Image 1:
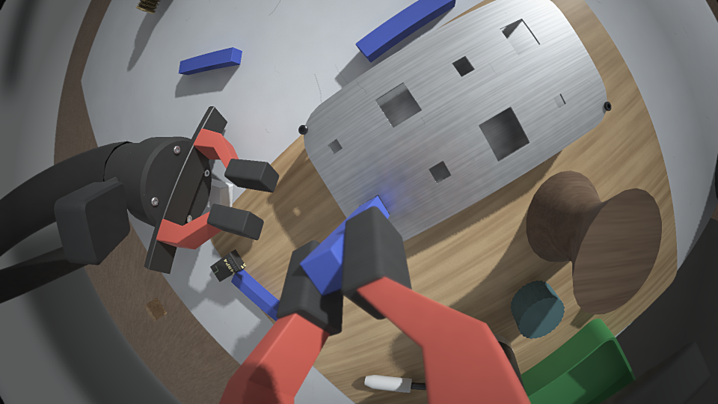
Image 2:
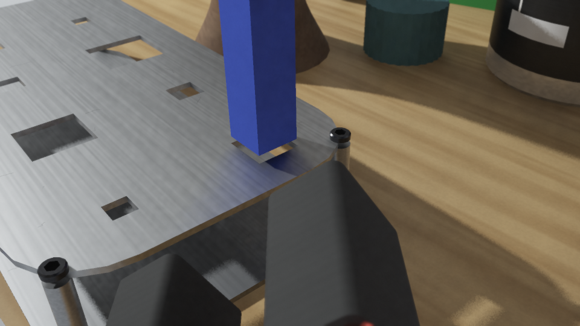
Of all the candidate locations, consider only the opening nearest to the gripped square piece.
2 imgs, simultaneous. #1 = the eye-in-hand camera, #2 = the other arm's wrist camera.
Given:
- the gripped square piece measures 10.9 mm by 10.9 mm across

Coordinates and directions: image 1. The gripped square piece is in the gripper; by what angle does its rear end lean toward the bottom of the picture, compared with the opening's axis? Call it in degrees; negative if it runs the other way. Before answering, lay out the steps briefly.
Leading end at [374, 210]
50 mm back along its center line: [342, 252]
If it were straight, that would be at [343, 253]
The difference has a component of 0.6 px toward the top of the picture
At about 3.02 px/mm, that's 0.6 / 3.02 = 0.2 mm
Its rear end leans asin(0.2 / 50) = 0° that way
Answer: 0

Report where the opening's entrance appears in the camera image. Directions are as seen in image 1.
[374, 210]

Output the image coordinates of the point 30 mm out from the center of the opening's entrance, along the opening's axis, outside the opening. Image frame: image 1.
[359, 230]

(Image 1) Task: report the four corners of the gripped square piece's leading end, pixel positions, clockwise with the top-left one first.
[360, 206], [377, 196], [388, 214], [371, 224]

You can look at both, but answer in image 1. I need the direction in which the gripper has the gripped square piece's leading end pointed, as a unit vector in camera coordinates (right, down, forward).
[0.24, -0.22, 0.95]

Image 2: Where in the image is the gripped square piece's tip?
[263, 139]

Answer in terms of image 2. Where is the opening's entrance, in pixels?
[264, 144]

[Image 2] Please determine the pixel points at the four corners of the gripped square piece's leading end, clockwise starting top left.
[233, 137], [267, 123], [294, 140], [259, 155]

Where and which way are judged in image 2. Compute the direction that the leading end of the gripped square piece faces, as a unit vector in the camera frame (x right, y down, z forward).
[0.02, 0.82, 0.57]

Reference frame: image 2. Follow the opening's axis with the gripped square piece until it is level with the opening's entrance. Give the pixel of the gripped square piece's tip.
[264, 144]

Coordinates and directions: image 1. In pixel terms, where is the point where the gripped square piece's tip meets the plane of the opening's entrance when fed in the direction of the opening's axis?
[374, 209]
